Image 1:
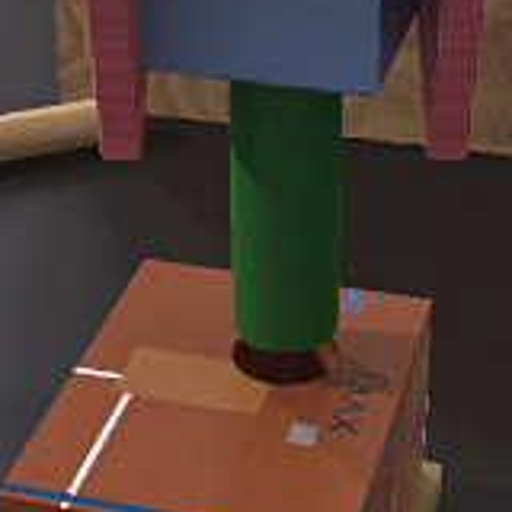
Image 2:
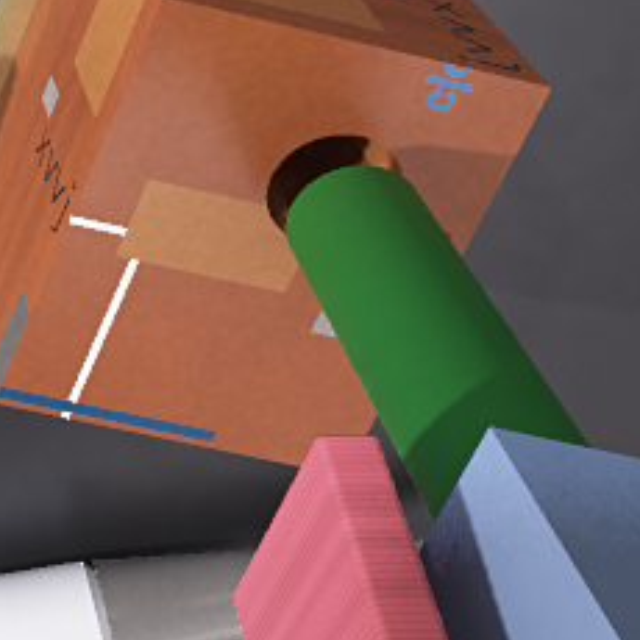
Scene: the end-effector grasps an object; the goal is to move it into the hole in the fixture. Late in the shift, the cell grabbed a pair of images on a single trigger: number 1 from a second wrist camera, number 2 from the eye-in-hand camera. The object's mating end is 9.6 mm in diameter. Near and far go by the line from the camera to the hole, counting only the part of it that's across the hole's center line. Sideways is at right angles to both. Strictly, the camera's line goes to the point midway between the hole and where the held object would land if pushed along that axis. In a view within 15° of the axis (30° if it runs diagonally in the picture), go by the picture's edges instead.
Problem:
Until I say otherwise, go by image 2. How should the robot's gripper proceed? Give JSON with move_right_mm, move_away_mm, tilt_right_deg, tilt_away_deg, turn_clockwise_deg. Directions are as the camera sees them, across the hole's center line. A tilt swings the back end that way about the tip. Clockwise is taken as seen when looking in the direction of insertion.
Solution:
{"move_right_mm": -0.1, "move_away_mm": 0.1, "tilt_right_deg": 0, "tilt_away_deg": 0, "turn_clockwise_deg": 0}
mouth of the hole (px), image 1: (285, 353)
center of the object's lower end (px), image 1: (285, 322)
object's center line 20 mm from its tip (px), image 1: (285, 127)
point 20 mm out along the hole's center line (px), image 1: (285, 162)
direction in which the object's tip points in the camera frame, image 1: [0.00, 0.88, 0.47]
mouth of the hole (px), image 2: (334, 191)
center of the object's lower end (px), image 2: (353, 221)
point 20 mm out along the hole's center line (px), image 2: (467, 412)
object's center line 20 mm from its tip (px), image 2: (495, 457)
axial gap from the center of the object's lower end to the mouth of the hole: 3.4 mm
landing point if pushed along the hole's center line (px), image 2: (334, 190)
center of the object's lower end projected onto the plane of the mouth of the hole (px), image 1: (285, 352)
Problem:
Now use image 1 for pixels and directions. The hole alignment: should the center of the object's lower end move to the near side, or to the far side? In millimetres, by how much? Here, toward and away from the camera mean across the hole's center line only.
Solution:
near side, 0.1 mm
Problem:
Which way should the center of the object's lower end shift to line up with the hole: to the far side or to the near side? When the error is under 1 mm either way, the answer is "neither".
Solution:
neither
